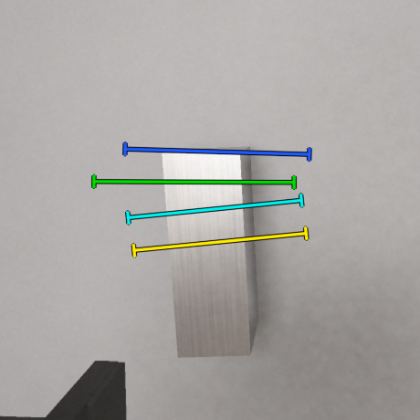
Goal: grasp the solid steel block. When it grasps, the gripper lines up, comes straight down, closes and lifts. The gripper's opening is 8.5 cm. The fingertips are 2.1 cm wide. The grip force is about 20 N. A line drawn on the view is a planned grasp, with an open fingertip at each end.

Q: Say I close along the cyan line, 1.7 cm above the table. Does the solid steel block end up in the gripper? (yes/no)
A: yes
